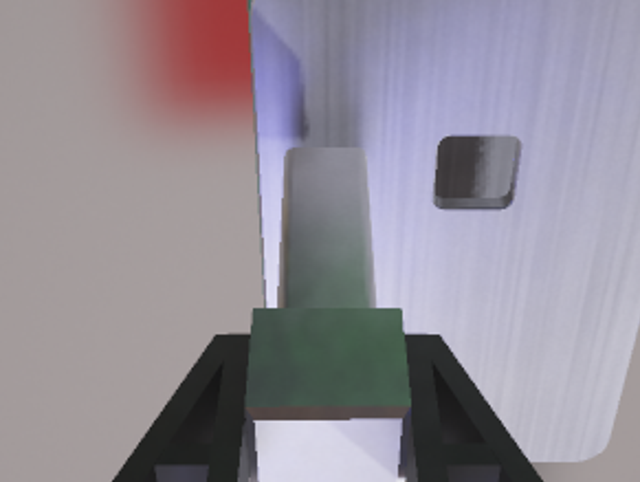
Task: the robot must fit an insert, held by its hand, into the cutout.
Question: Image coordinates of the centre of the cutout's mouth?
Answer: (476, 173)
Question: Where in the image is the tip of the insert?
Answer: (325, 181)
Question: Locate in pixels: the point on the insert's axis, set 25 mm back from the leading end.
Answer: (326, 283)
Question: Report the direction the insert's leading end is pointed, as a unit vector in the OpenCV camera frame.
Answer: [-0.01, -0.68, 0.74]
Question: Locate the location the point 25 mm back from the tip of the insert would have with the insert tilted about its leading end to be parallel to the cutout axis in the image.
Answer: (325, 275)
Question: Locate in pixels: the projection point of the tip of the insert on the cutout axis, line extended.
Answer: (480, 189)
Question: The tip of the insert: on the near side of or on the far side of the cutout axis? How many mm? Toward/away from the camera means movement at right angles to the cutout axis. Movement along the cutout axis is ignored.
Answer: 5 mm to the near side
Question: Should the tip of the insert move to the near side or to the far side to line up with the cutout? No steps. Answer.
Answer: Far side
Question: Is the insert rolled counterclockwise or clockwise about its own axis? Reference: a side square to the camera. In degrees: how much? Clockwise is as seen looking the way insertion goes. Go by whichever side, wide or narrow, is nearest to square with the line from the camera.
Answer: 0 degrees
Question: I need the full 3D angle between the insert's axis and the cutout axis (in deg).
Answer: 3
